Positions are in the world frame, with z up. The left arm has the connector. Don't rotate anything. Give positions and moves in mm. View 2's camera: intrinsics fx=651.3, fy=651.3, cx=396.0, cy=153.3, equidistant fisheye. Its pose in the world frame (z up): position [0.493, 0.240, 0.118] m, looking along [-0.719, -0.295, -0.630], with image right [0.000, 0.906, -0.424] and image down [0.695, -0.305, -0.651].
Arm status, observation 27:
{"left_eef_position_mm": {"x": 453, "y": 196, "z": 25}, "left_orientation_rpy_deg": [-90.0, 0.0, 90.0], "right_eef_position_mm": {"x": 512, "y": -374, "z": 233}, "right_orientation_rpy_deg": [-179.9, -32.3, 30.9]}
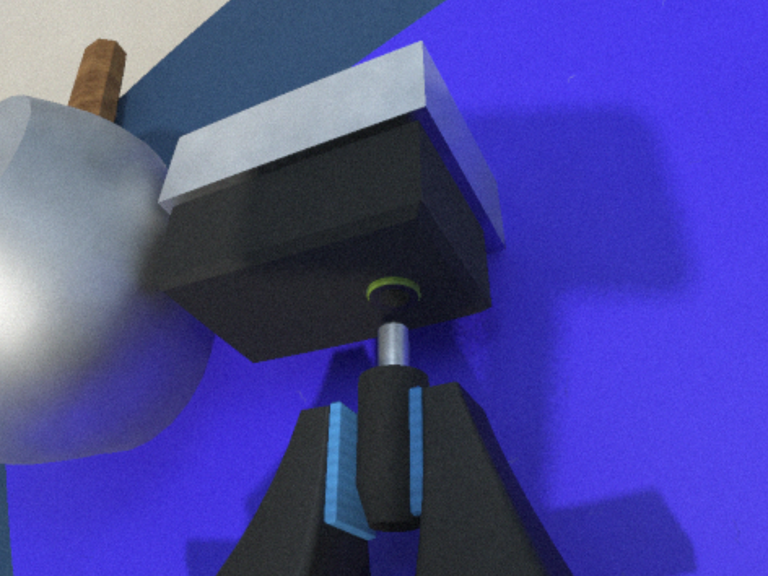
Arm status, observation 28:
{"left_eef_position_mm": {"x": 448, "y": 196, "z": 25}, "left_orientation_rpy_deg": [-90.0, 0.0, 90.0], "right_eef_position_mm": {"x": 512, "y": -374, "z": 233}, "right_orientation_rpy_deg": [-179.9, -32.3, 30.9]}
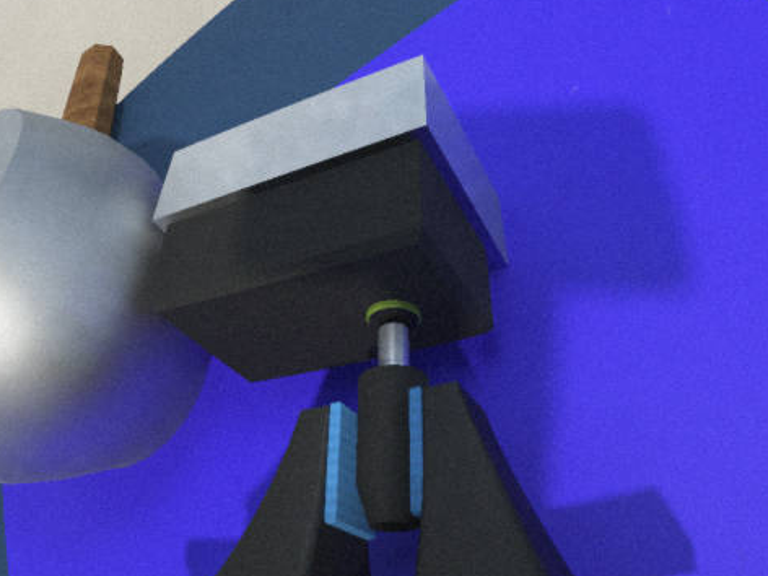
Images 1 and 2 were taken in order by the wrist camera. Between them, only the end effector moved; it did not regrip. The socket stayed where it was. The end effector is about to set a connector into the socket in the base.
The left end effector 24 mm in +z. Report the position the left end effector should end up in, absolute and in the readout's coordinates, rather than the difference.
{"x": 448, "y": 196, "z": 49}
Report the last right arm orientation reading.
[-179.9, -32.3, 30.9]
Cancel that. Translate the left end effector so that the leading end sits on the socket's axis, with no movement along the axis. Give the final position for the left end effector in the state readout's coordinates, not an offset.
{"x": 448, "y": 196, "z": 25}
